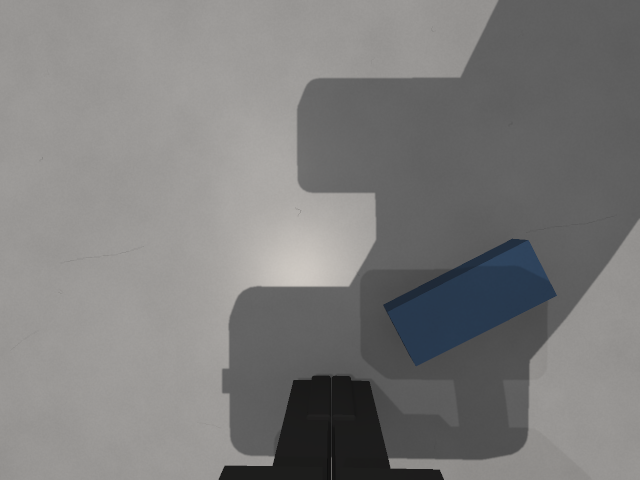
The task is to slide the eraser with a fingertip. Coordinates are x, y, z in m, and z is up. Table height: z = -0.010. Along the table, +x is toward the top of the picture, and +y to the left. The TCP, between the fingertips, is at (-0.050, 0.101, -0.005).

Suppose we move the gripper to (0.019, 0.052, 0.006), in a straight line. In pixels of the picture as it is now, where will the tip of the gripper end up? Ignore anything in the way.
(471, 235)

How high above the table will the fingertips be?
0.016 m

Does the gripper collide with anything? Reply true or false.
true

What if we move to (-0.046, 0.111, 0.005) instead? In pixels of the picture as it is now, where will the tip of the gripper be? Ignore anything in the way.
(303, 411)

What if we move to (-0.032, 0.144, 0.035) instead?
(181, 415)
